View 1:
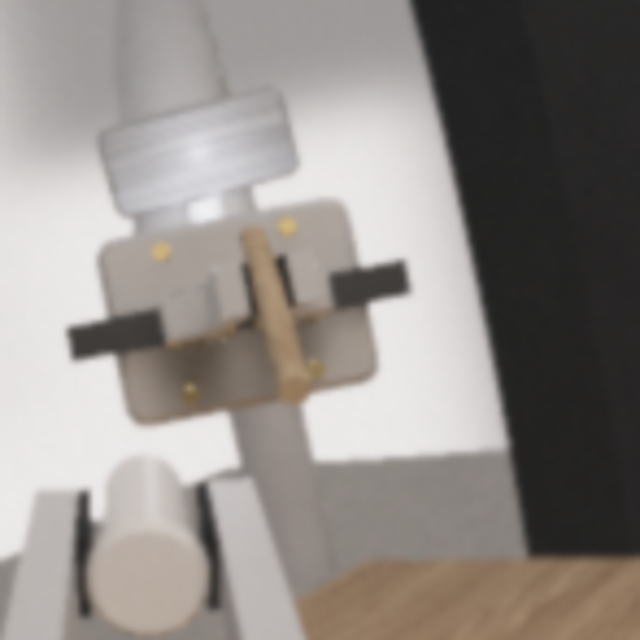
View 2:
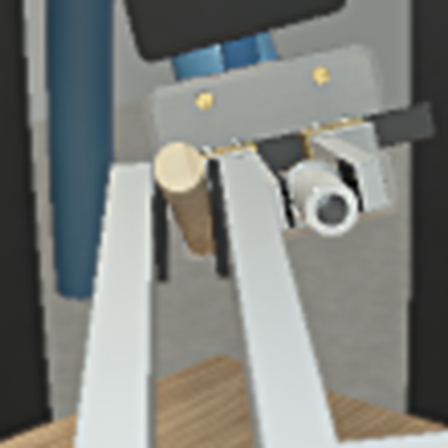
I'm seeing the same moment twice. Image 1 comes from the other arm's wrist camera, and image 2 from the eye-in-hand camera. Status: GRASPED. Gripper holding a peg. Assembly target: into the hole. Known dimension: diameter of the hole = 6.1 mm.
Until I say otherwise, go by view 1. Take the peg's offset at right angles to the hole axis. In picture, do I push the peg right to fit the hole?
No

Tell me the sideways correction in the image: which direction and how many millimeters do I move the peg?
Left, 24.5 mm

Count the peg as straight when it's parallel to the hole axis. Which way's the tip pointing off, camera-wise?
Away from the camera.
